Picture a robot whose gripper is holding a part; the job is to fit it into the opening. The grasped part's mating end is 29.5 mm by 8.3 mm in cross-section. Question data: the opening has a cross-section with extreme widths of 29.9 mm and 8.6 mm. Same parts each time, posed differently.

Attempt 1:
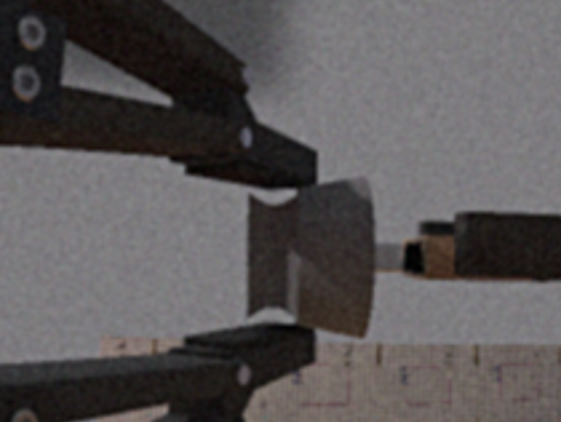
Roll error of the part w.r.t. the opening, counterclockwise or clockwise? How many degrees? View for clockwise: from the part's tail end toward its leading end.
0°
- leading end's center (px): [394, 257]
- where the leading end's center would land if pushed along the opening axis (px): [412, 257]
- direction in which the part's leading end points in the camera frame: [1.00, 0.01, 0.06]
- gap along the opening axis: 5.7 mm

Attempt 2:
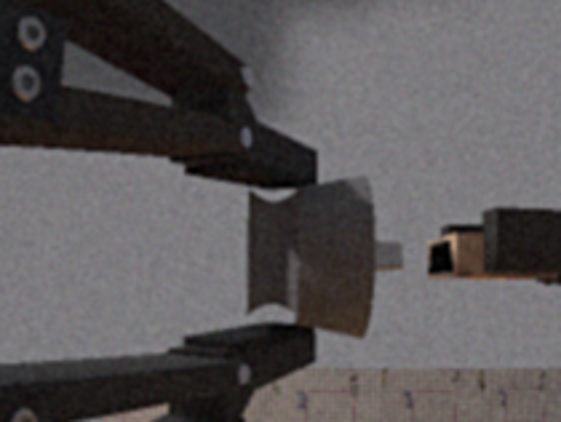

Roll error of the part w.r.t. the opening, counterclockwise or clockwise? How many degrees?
0°
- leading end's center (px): [394, 257]
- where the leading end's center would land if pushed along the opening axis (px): [440, 258]
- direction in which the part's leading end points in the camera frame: [1.00, 0.01, 0.06]
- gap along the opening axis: 14.3 mm

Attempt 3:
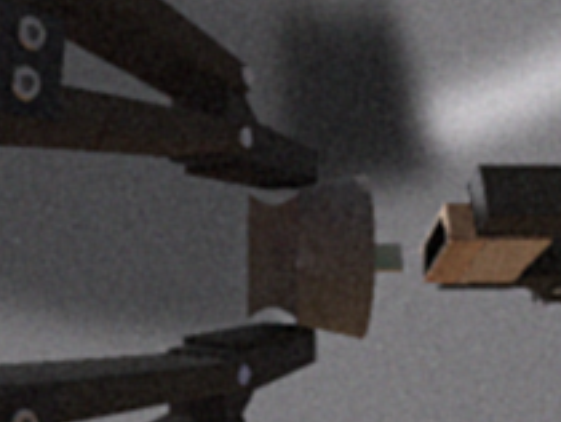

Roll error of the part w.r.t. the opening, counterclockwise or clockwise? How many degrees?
clockwise, 23°
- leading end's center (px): [394, 257]
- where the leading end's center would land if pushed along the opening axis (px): [436, 256]
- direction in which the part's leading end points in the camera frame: [1.00, 0.01, 0.06]
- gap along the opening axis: 13.2 mm

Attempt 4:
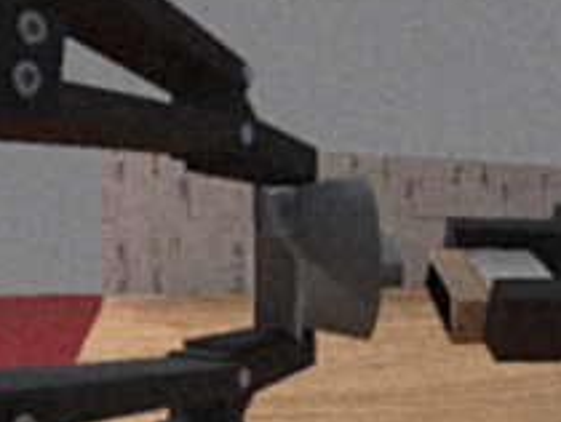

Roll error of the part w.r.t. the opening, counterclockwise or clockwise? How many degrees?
clockwise, 3°
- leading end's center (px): [393, 255]
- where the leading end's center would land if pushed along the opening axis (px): [420, 255]
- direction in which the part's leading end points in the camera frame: [0.99, -0.01, 0.12]
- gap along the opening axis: 8.2 mm

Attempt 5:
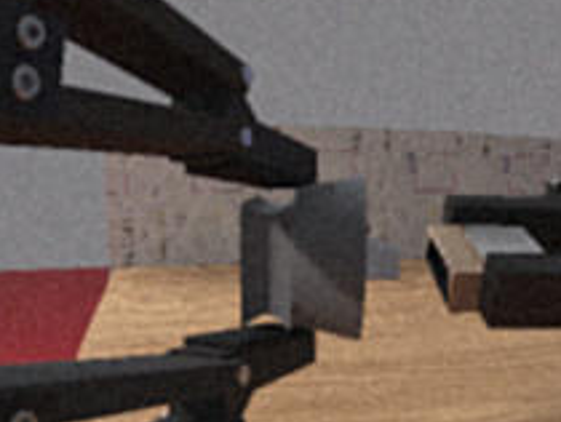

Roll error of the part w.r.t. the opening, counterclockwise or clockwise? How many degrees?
counterclockwise, 16°
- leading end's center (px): [394, 258]
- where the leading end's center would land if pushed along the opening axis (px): [433, 258]
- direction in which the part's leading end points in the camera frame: [1.00, 0.03, -0.01]
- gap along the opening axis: 12.2 mm

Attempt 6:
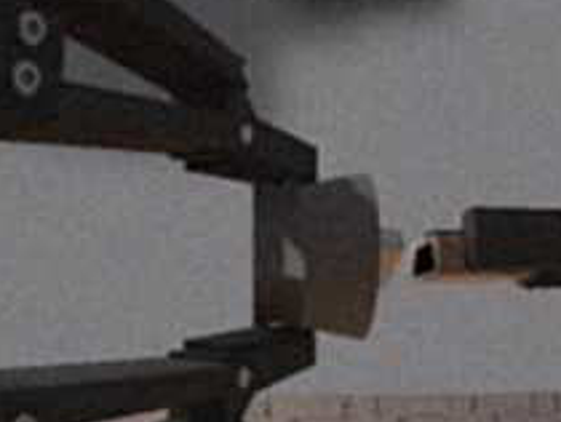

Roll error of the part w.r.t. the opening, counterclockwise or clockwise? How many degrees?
counterclockwise, 21°
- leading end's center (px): [394, 257]
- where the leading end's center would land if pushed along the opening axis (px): [429, 257]
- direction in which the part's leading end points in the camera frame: [0.99, -0.01, 0.10]
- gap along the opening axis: 11.3 mm

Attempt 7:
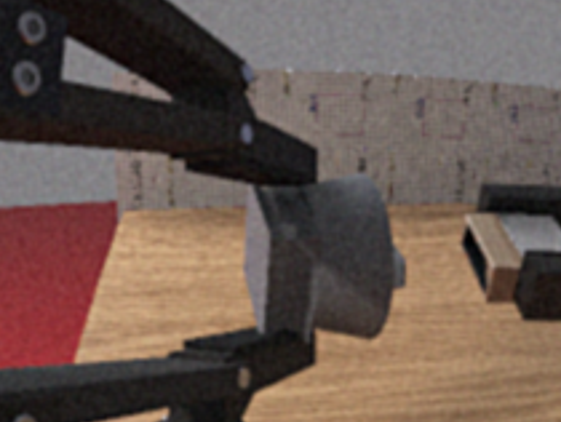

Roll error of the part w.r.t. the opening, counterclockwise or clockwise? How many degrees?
counterclockwise, 4°
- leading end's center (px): [391, 254]
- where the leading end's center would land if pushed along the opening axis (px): [472, 256]
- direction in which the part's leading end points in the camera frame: [0.97, -0.02, 0.24]
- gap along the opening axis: 26.6 mm

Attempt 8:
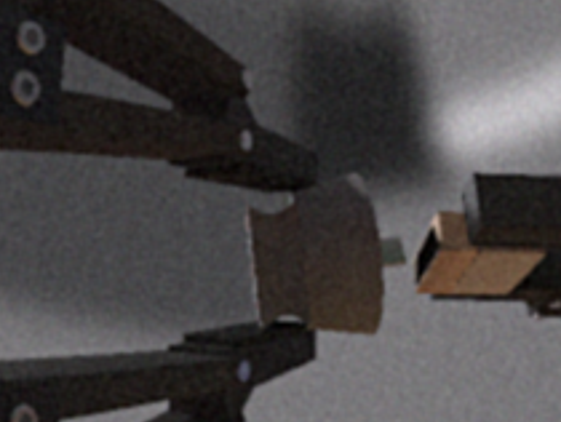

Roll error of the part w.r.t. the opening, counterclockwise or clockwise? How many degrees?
clockwise, 24°
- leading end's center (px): [393, 250]
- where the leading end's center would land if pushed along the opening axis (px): [424, 251]
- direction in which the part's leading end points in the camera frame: [0.99, -0.12, 0.11]
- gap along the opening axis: 9.8 mm
